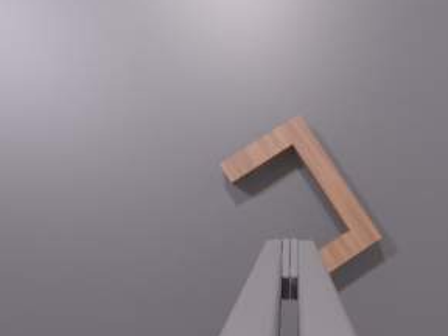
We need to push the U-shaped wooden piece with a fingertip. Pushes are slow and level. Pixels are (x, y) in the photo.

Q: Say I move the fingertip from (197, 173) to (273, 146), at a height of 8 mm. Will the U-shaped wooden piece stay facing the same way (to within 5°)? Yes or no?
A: No
